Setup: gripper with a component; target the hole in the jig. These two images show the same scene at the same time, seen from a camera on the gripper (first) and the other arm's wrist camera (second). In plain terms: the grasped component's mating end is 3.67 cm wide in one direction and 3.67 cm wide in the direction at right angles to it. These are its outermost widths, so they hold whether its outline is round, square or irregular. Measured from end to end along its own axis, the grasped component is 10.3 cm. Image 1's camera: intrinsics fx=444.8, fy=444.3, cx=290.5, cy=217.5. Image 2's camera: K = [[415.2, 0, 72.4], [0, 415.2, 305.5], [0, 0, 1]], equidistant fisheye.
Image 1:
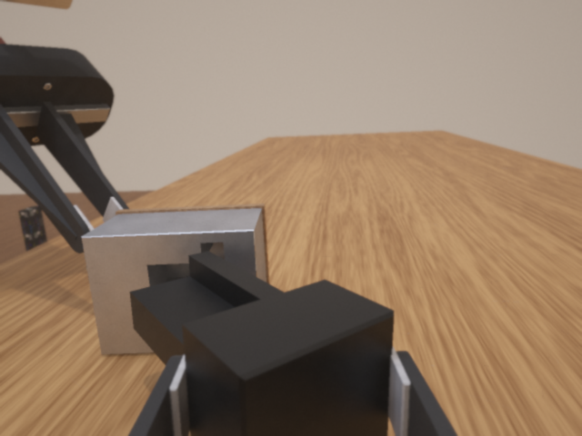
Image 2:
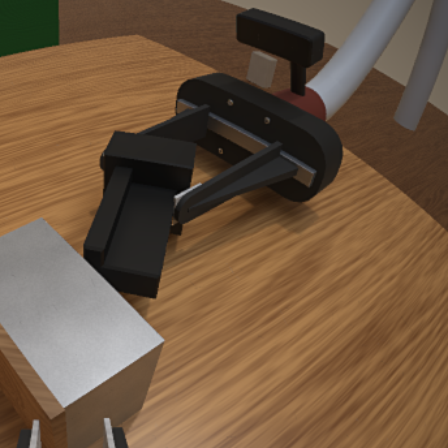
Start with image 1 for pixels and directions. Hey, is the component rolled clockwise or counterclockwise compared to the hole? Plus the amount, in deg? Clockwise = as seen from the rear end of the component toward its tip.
clockwise, 2°

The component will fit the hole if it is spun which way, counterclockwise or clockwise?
counterclockwise

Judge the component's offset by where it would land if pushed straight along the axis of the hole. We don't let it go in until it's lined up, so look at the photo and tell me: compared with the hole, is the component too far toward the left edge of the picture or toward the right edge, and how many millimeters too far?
Toward the left edge, 2.4 mm

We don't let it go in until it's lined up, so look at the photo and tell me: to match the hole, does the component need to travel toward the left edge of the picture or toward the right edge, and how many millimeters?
Toward the right edge, 2.4 mm

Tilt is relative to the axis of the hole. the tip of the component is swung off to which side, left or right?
left

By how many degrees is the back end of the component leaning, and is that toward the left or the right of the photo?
38°, toward the right.
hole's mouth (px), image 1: (187, 280)
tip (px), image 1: (172, 297)
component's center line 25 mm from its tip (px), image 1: (197, 318)
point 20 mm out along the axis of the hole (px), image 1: (176, 298)
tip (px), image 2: (120, 281)
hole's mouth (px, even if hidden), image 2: (85, 296)
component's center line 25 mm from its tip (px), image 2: (130, 247)
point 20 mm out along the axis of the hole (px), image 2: (118, 277)
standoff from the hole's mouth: 18.9 mm
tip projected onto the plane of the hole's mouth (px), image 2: (88, 300)
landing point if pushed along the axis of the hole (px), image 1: (182, 281)
